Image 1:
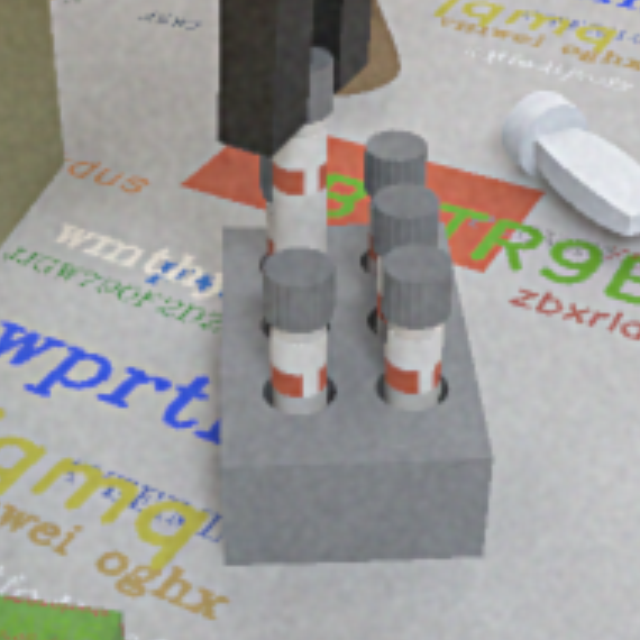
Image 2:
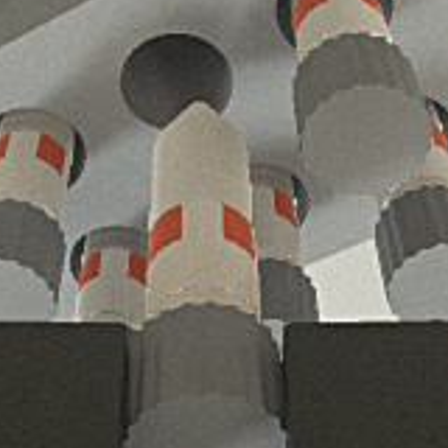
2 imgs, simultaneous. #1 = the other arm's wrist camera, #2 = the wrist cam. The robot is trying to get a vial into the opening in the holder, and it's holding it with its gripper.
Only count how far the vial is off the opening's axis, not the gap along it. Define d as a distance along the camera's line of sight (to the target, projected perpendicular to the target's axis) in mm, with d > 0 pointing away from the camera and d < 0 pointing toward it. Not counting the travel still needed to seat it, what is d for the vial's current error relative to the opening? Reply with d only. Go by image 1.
2.3
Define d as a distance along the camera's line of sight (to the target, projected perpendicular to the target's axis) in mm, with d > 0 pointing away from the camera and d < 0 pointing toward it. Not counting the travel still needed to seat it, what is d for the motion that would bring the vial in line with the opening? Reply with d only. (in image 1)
-2.3
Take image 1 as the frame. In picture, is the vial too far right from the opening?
Yes
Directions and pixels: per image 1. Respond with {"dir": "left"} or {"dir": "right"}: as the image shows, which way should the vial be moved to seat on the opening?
{"dir": "left"}
